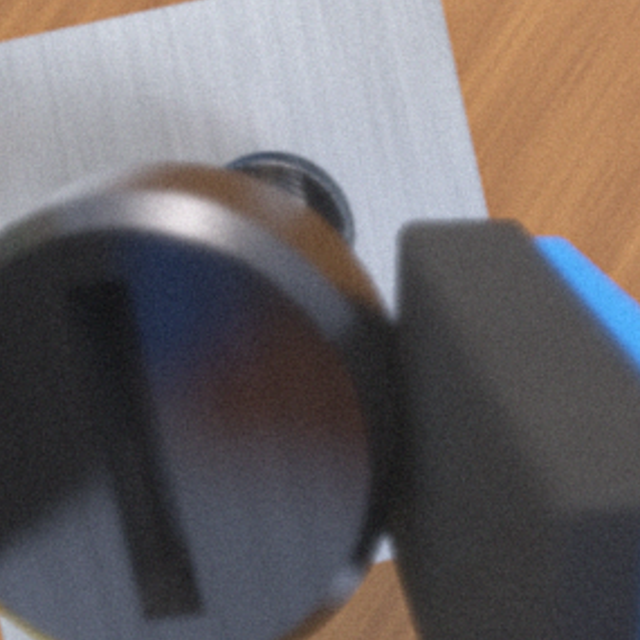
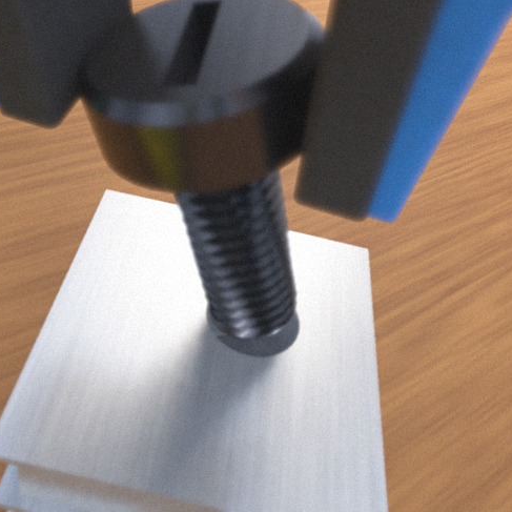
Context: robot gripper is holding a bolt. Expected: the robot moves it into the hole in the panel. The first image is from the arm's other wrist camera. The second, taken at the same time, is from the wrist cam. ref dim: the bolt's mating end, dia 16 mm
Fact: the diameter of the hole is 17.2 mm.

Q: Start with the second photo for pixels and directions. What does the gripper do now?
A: Swing the bolt's back end 19 deg to the right and 8 deg further from the camera, pivoting on its tip. Move the bolt 0.5 mm to the right. Then guide it straight in.
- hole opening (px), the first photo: (271, 237)
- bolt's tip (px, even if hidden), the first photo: (270, 237)
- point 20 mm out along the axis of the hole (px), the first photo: (309, 260)
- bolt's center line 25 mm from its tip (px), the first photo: (221, 315)
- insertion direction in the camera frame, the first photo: [-0.11, 0.02, 0.99]
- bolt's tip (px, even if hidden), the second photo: (253, 304)
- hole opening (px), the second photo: (253, 316)
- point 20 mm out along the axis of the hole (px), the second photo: (279, 236)
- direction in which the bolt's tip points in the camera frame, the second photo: [0.19, 0.73, 0.65]
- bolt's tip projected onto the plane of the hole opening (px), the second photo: (250, 314)
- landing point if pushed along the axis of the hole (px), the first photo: (265, 235)
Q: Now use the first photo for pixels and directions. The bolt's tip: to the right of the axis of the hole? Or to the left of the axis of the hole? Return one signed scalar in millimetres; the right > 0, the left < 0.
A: -0.5
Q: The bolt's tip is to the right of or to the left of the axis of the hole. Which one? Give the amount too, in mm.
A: left, 0.5 mm
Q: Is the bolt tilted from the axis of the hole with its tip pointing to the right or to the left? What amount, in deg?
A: right, 18 deg
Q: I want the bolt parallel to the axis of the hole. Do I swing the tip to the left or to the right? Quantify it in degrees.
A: left, 18 deg
